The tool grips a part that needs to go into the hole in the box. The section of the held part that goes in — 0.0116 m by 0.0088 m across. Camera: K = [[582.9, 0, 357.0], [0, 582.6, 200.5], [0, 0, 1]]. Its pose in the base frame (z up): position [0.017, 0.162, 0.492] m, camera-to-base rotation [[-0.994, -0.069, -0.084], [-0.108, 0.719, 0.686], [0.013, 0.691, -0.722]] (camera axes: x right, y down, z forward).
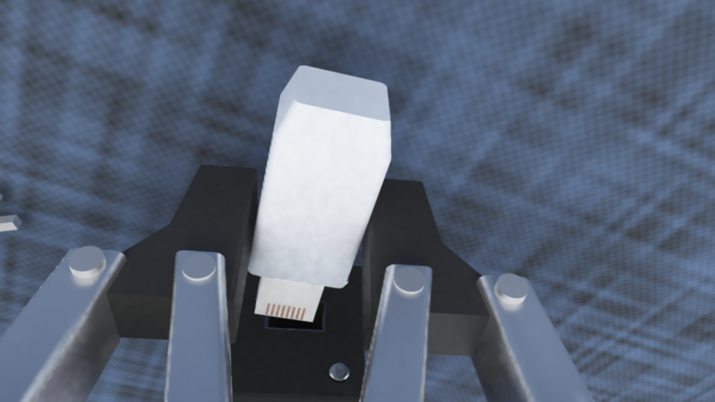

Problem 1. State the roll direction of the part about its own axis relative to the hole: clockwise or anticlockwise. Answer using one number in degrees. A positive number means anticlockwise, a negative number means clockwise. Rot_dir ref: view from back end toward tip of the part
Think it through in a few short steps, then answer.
Across its tip, its midline runs from (256, 301) to (312, 309)
Matched to the hole, that would run from (256, 301) to (312, 309)
So it's rolled about 0°
=> 0
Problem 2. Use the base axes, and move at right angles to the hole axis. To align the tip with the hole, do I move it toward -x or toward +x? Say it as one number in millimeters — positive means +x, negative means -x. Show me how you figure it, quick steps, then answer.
Move to the right ≈ 2.4 mm, along [-1.00, 0.00, -0.03]
Move further from the camera ≈ 4.4 mm, along [0.03, 0.00, -1.00]
x: 2.4 × -1.0 + 4.4 × 0.03 = -2.3 mm
=> -2.3
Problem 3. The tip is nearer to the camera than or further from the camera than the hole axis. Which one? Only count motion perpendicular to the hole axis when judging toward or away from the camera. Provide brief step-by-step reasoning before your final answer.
Tip at (284, 305), hole at (295, 314)
Gap along the axis ≈ 9.4 mm
Pushed straight in, it lands at (283, 331)
Its miss has a component of 17.3 px nearer to the camera
Scale that way ≈ 3.9 px/mm
Offset = 17.3 / 3.9 = 4.4 mm
=> Nearer
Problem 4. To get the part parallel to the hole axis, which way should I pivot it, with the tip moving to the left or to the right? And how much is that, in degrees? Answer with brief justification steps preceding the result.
Tip at (284, 305)
50 mm back along its center line: (342, 94)
If it were straight, that would be at (292, 98)
The difference has a component of 50.2 px to the right
At about 6.85 px/mm, that's 50.2 / 6.85 = 7.3 mm
Its back end leans asin(7.3 / 50) = 8° that way, so its tip points to the left
=> 8 degrees right
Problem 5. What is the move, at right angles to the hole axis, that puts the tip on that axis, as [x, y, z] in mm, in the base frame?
[-2.3, 0.0, -4.5]
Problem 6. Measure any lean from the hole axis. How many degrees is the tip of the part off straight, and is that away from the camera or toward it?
3°, toward the camera
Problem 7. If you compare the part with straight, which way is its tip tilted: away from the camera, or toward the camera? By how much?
Toward the camera, 3 degrees
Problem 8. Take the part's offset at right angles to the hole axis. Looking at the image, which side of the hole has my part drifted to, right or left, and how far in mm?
Left, 2.4 mm
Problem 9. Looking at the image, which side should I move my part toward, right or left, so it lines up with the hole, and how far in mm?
Right, 2.4 mm
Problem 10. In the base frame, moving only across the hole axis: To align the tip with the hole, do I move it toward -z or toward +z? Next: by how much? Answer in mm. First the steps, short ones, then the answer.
Move to the right ≈ 2.4 mm, along [-1.00, 0.00, -0.03]
Move further from the camera ≈ 4.4 mm, along [0.03, 0.00, -1.00]
z: 2.4 × -0.03 + 4.4 × -1.0 = -4.5 mm
=> 4.5 mm -z
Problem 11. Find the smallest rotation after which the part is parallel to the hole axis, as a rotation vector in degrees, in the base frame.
[-3, 0, 8]
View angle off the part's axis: 40 degrees
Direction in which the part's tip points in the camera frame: [-0.25, 0.74, 0.62]
